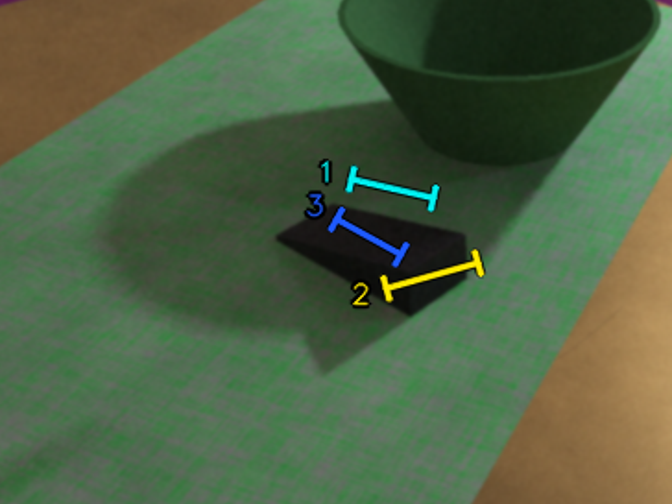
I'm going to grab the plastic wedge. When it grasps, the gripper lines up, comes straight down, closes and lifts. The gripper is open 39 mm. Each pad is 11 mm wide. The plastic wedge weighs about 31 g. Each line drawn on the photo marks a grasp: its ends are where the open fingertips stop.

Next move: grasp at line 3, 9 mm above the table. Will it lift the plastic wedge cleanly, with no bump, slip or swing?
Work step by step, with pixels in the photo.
Open fingertips: [336, 219] and [400, 254]
Way in: a finger hits the plastic wedge at [414, 235].
Answer: No
